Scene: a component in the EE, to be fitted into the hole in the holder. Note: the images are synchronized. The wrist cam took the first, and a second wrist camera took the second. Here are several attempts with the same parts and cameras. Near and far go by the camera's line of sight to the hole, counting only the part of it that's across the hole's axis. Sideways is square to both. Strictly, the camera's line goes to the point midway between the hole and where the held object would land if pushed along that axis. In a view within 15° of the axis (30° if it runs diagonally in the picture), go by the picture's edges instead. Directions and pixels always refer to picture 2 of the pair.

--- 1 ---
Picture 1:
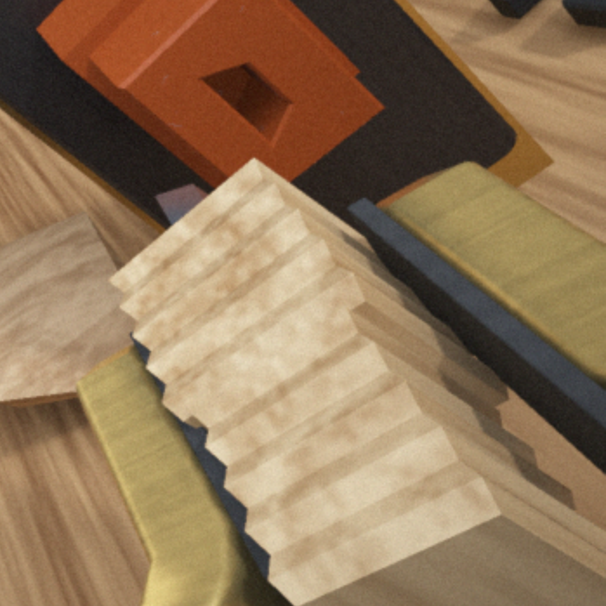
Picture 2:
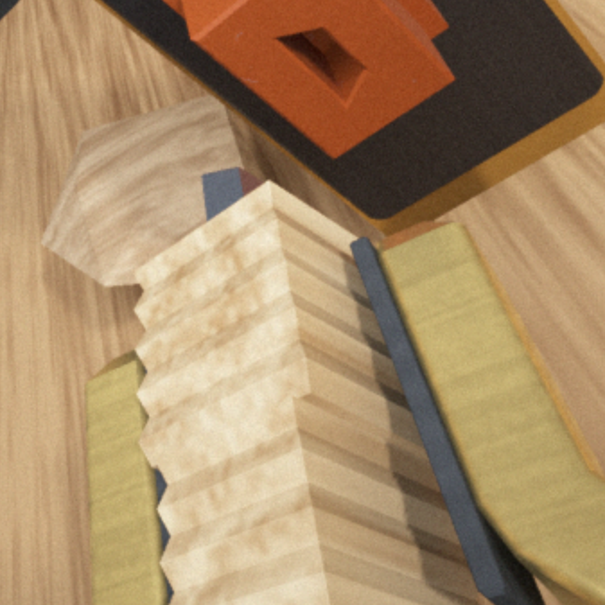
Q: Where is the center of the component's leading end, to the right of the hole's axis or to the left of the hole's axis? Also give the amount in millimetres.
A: Left, 9.9 mm
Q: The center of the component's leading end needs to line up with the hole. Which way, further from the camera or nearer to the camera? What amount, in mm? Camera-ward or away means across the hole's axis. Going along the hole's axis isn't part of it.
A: Nearer, 0.8 mm
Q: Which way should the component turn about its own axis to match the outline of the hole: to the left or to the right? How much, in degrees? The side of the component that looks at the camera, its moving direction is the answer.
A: Right, 4.2°
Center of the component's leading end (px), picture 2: (252, 190)
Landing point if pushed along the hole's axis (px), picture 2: (229, 103)

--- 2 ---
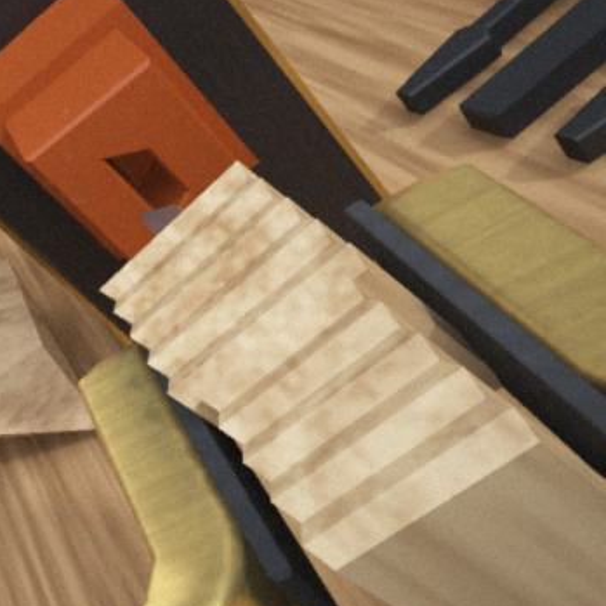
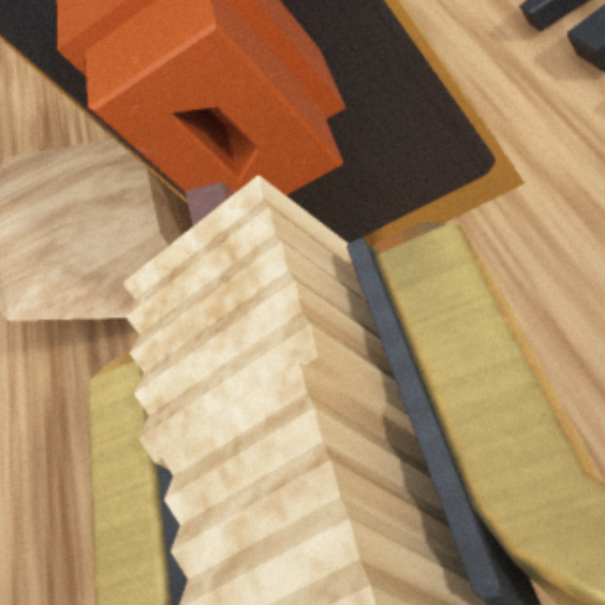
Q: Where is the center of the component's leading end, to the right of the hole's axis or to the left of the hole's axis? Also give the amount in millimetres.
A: Left, 0.3 mm
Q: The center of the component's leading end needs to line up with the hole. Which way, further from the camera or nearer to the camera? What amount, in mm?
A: Nearer, 0.2 mm
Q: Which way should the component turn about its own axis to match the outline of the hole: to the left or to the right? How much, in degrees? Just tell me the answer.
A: Right, 7.4°
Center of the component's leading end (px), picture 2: (234, 207)
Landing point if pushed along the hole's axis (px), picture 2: (218, 141)

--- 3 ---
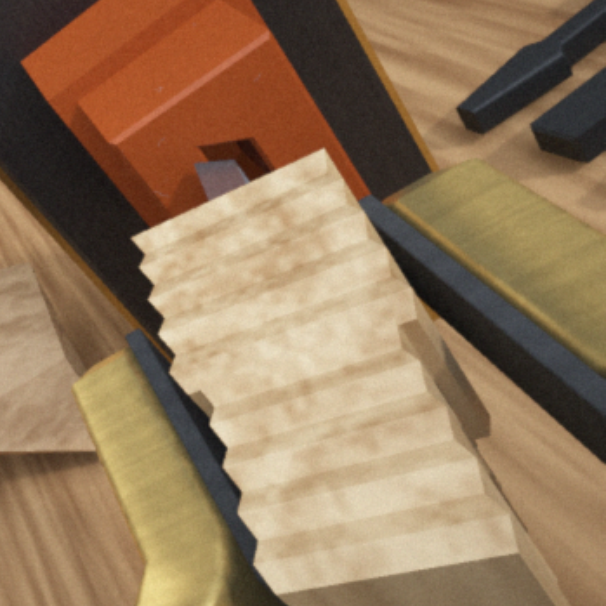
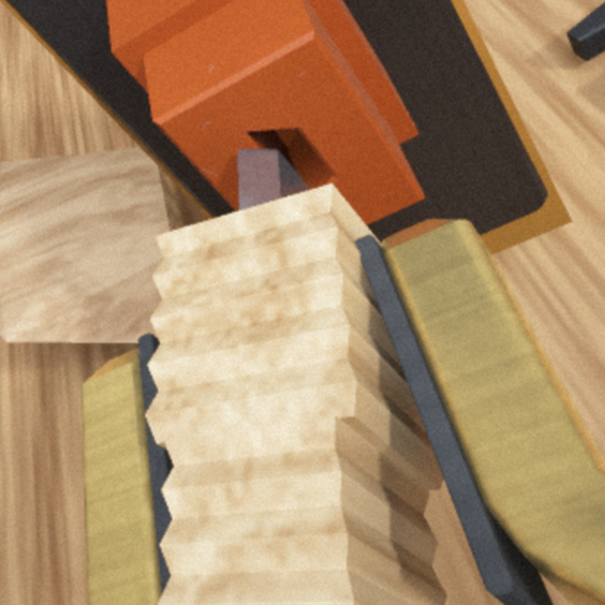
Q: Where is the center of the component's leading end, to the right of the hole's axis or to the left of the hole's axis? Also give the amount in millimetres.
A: Left, 1.6 mm
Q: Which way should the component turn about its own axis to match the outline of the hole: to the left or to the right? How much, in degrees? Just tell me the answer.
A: 0.0°
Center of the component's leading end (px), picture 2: (280, 173)
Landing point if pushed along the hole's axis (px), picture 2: (278, 168)

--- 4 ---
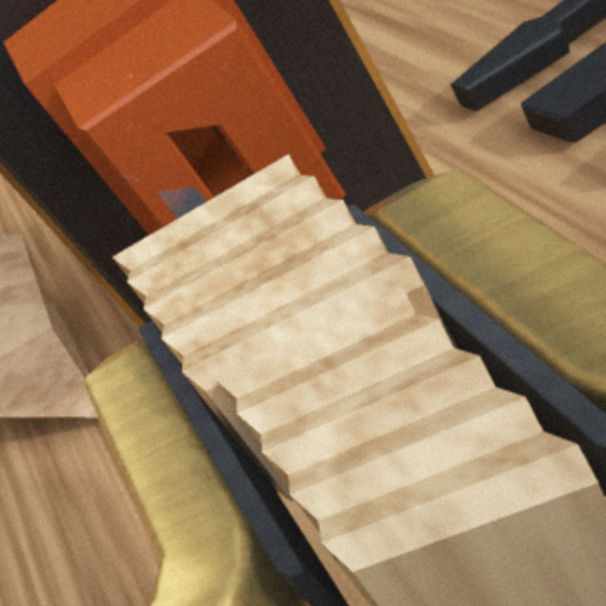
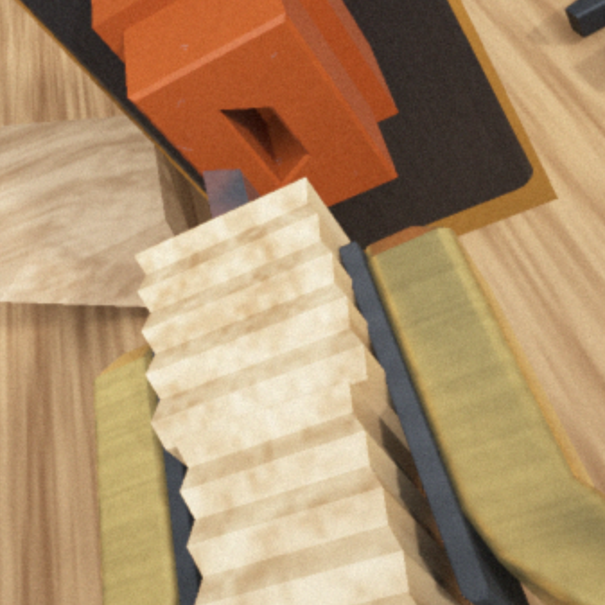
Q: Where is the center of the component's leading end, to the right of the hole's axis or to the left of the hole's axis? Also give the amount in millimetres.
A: Left, 3.3 mm
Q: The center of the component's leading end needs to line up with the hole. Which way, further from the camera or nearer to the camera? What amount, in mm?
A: Nearer, 2.8 mm
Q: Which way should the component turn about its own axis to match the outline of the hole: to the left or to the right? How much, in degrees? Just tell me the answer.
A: Left, 2.5°
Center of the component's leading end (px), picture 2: (242, 195)
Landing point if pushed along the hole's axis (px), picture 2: (237, 171)
